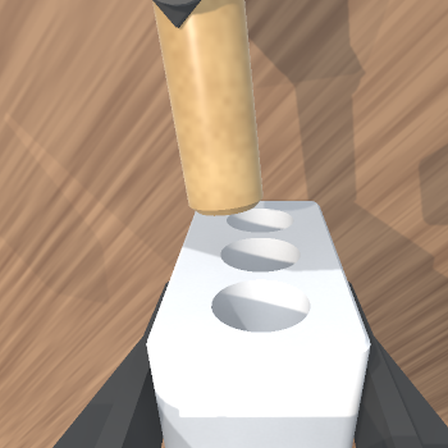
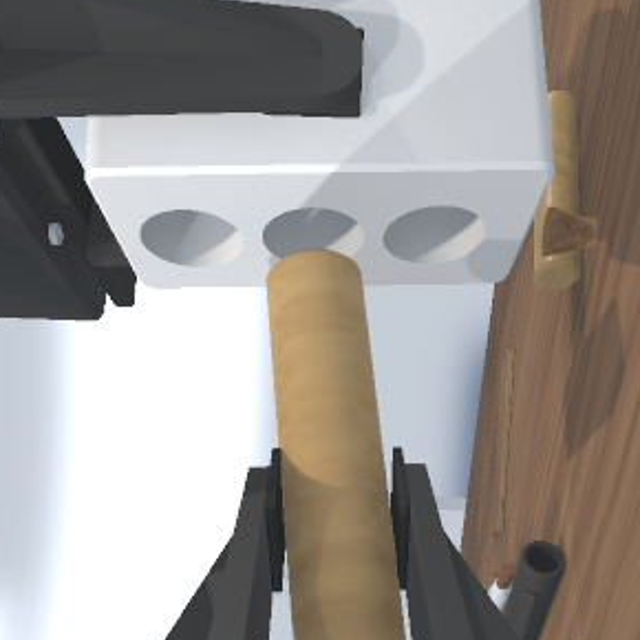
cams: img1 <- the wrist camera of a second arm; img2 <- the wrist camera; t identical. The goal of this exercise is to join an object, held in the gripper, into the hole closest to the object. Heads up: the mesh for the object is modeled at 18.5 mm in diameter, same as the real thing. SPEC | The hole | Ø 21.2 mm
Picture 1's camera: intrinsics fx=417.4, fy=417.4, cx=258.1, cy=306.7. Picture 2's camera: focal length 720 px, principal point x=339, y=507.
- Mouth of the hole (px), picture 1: x=260, y=253
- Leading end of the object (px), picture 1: x=227, y=207
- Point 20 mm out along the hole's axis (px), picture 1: x=260, y=177
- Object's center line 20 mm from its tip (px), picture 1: x=215, y=120
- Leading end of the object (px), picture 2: x=313, y=273
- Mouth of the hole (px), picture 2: x=313, y=238
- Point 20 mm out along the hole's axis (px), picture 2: x=314, y=328
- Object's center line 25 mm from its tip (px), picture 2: x=324, y=389
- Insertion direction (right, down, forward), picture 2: [-0.02, -0.98, 0.20]
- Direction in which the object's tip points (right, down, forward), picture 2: [-0.10, -0.95, 0.29]
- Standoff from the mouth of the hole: 12.6 mm
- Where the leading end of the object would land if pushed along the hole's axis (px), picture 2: x=312, y=214
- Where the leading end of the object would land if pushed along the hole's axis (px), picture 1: x=228, y=253

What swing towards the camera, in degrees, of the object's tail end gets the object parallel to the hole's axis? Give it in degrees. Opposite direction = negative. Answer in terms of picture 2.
-5.9

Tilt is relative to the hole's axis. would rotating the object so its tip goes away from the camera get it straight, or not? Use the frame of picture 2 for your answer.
no

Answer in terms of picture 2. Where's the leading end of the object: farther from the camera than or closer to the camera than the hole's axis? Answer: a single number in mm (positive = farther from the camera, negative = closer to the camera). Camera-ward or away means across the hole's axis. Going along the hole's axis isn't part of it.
-8.4

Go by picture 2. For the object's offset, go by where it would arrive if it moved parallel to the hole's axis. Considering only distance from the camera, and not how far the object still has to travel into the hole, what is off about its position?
It is too close to the camera

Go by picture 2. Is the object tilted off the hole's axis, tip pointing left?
Yes

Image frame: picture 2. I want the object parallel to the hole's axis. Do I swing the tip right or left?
Right

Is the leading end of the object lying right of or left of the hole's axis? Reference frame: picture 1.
Left
